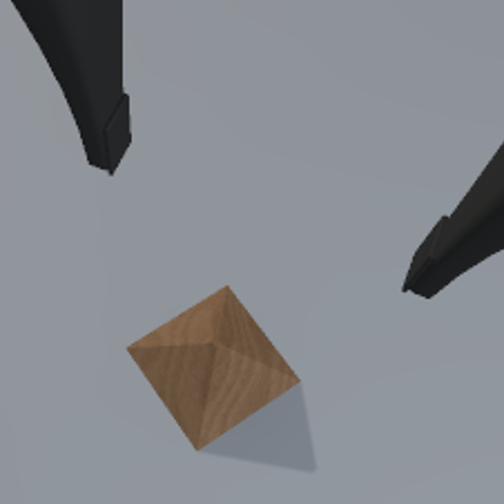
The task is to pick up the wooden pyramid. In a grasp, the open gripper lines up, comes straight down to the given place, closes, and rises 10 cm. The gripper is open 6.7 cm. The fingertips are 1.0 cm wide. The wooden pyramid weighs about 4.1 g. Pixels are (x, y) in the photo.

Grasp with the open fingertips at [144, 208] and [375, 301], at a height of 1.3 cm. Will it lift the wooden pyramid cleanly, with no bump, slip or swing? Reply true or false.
false
